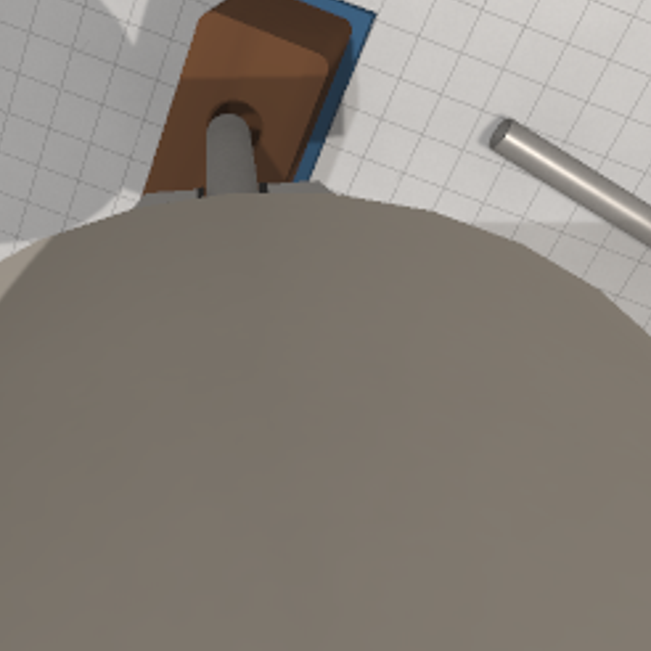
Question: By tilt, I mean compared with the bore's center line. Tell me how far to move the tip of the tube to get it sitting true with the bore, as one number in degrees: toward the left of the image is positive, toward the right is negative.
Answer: -14°
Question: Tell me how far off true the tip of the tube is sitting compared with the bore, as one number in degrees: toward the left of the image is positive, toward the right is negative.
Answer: 14°
